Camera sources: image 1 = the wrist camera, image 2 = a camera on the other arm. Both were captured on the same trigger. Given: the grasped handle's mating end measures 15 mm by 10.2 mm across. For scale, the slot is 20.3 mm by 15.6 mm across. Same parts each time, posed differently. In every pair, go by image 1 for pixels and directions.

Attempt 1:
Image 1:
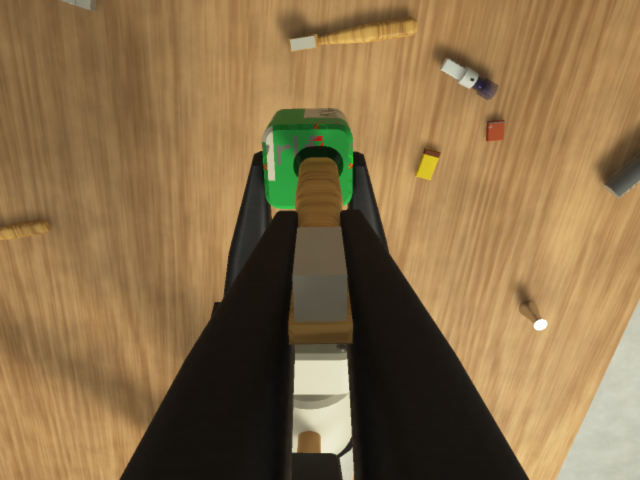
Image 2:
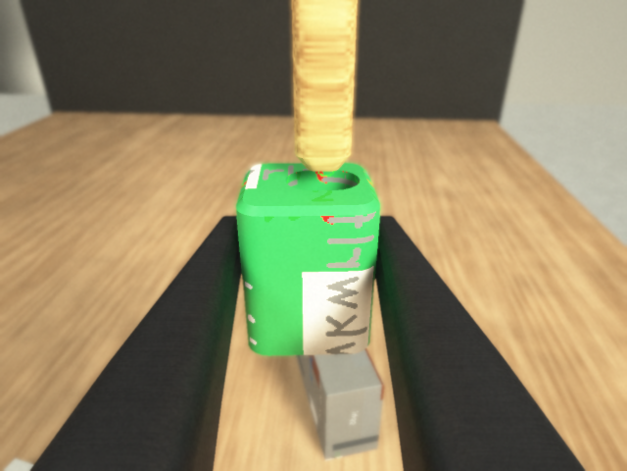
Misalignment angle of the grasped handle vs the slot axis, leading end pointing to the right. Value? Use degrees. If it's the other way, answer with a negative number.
0
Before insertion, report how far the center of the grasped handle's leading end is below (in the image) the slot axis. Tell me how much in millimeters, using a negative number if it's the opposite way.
0.0
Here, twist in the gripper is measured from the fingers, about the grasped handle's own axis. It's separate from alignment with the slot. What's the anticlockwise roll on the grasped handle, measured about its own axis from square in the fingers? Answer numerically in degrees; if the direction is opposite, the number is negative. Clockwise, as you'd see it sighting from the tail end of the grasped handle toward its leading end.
0

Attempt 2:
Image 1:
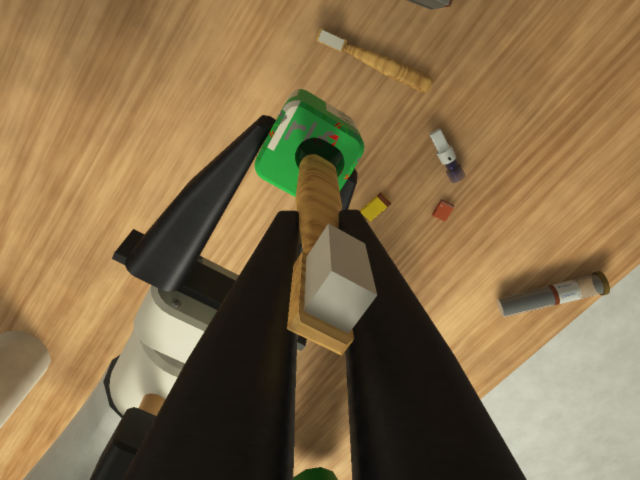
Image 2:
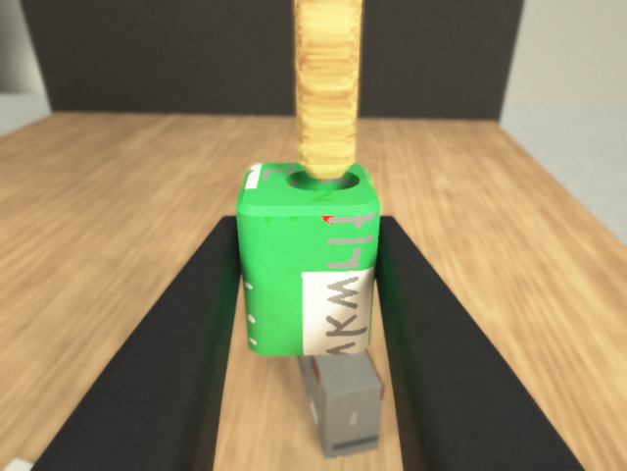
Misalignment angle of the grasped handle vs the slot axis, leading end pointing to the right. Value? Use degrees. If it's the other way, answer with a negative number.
0
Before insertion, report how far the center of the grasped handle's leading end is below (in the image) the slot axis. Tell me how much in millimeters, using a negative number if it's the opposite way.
2.5
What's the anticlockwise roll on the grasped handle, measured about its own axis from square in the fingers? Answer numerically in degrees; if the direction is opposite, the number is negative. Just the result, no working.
-32

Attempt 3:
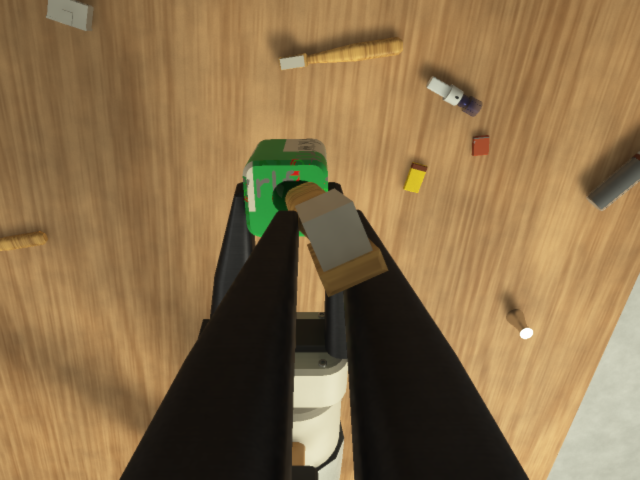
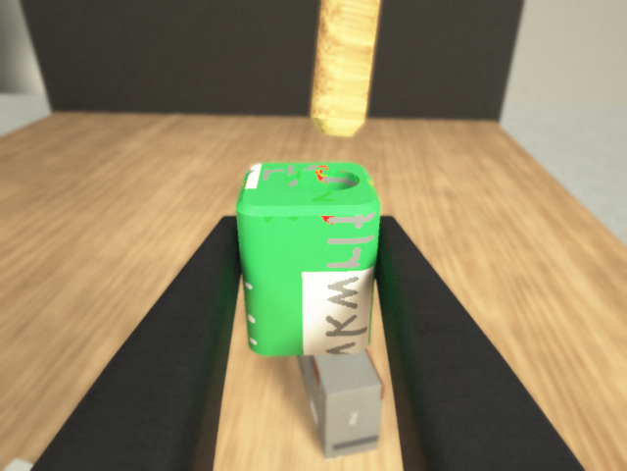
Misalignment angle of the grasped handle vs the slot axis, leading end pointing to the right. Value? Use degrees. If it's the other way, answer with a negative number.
-5
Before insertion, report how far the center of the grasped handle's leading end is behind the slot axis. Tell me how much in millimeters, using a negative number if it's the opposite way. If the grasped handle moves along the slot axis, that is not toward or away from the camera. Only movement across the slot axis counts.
-4.8
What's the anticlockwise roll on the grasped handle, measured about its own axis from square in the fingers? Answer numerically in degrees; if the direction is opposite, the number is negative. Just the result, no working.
22

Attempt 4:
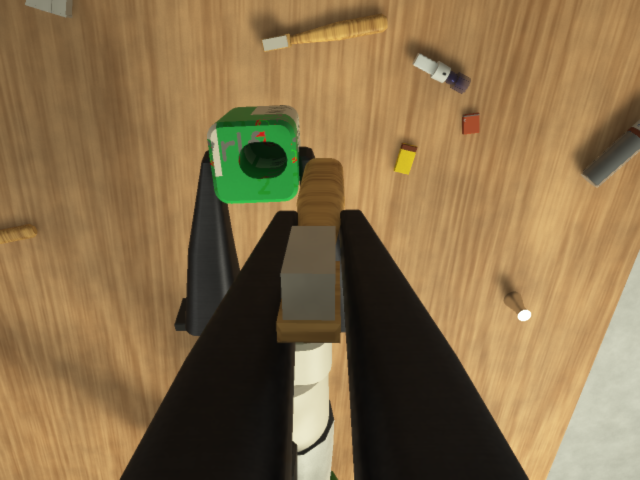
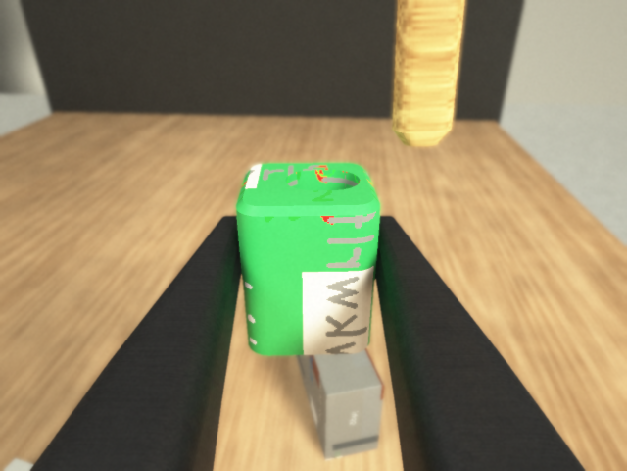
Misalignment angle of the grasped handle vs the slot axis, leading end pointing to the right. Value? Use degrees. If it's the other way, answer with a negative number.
2
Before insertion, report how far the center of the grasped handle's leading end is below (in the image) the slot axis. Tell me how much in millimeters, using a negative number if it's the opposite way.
0.6
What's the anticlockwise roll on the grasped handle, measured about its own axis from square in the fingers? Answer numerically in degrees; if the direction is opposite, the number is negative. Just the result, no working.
0

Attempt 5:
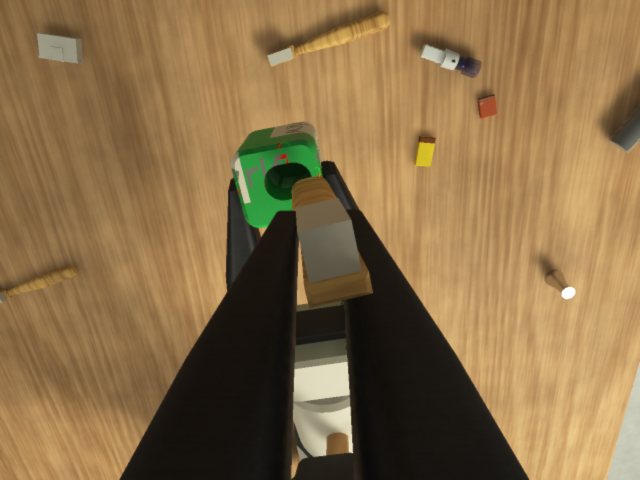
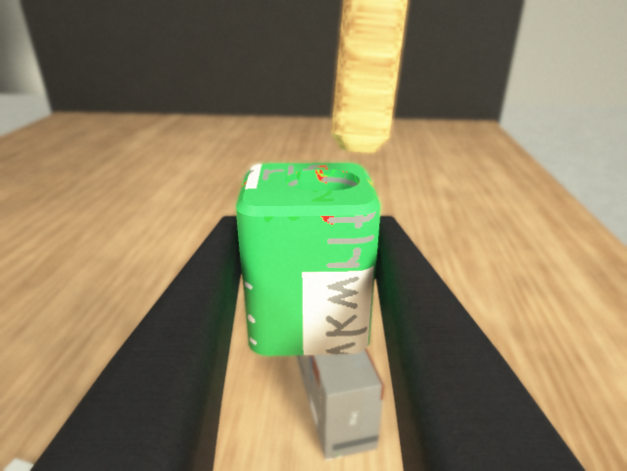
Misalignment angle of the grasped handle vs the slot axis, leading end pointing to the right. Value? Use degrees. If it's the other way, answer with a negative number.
-2
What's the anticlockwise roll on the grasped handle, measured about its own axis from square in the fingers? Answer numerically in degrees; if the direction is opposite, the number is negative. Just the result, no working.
12
